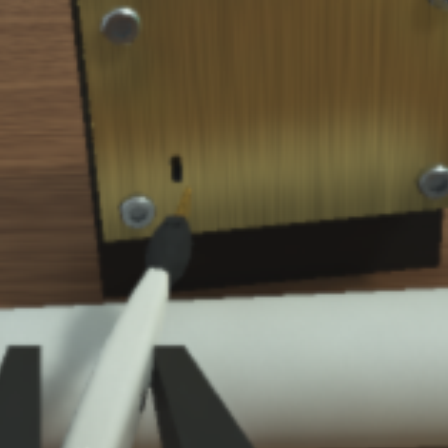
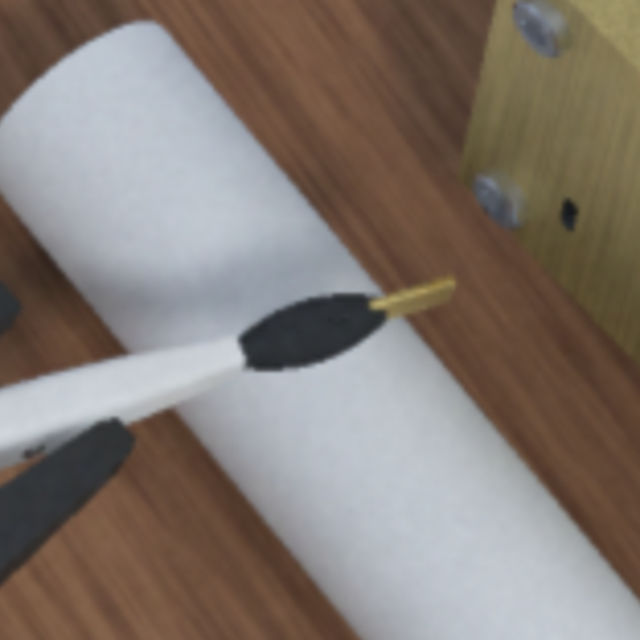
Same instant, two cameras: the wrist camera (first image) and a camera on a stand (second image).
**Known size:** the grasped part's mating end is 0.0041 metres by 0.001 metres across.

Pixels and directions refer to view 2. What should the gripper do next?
Tilt the grasped part's rear end 19° toward the bottom of the picture and 3° nearer to the camera, pivoting on its tip. Roll it 4° anticlockwise, as seen from its rear end. Move the grasped part 1 mm toward the bottom of the picture and 3 mm further from the camera. Then slide it straight in.

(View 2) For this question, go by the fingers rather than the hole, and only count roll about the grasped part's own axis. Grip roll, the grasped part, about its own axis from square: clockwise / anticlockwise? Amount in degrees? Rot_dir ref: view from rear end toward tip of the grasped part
Hard to tell from this view: probably between 19° clockwise and 10° anticlockwise. I'd look again from closer, or from another side.
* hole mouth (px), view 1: (176, 169)
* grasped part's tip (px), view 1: (188, 199)
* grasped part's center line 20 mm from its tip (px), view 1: (156, 286)
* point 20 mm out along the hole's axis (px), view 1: (198, 247)
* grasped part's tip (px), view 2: (450, 288)
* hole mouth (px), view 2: (568, 214)
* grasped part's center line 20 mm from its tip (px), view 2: (225, 358)
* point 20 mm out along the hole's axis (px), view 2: (389, 352)
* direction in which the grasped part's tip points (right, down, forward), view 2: [0.94, -0.28, 0.21]
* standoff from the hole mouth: 14 mm
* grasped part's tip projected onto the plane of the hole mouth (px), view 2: (572, 194)
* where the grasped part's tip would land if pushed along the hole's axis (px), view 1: (173, 149)
